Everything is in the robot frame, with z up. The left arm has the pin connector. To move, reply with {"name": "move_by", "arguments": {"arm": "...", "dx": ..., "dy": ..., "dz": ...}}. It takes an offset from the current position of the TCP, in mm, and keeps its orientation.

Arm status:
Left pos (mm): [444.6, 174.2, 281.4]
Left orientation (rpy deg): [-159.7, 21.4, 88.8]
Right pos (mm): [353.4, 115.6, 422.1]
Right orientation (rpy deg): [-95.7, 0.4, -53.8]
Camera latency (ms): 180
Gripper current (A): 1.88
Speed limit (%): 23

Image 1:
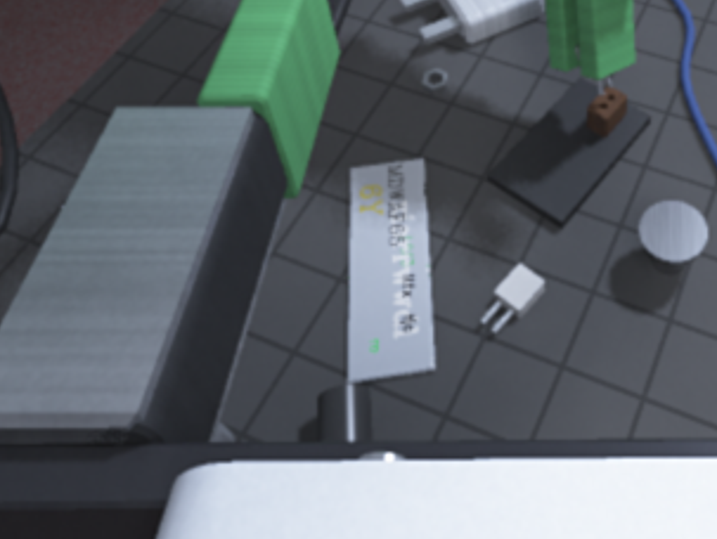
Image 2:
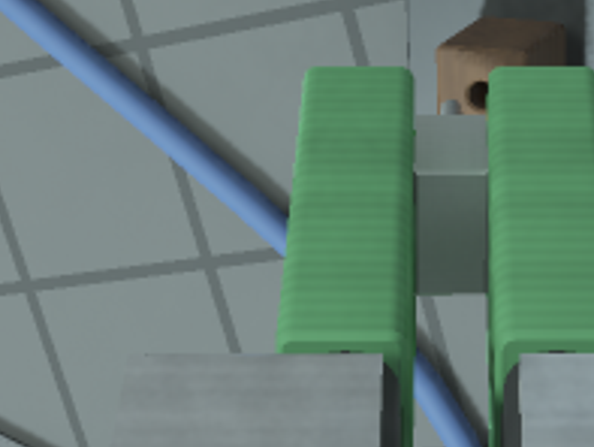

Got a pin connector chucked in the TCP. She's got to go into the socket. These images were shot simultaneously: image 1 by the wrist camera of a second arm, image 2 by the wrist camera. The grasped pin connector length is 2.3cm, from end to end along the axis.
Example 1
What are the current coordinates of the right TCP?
[353.4, 115.6, 422.1]

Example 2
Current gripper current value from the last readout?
1.88 A

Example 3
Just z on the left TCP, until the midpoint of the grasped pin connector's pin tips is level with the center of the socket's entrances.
{"name": "move_by", "arguments": {"arm": "left", "dx": 0.0, "dy": 0.0, "dz": -8.3}}
